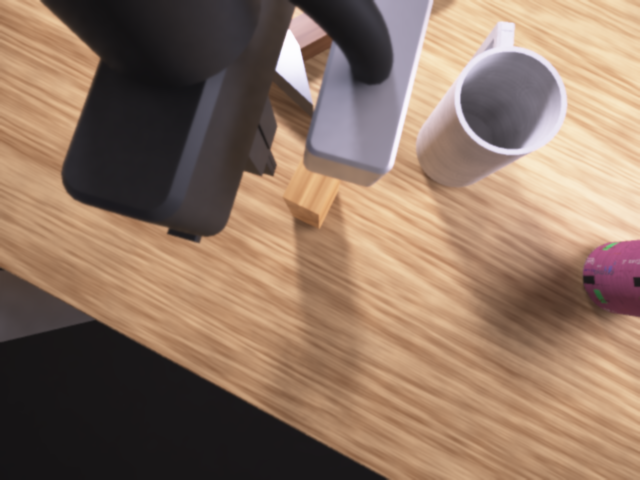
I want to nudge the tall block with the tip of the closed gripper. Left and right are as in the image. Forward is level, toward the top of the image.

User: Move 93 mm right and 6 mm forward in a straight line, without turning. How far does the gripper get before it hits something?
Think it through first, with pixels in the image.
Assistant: Path of the gripper's tip: (264, 167) to (394, 158)
Height above the table: 83 mm to 83 mm
After 18 mm, a finger hits the tall block at (296, 170).
Answer: About 18 mm
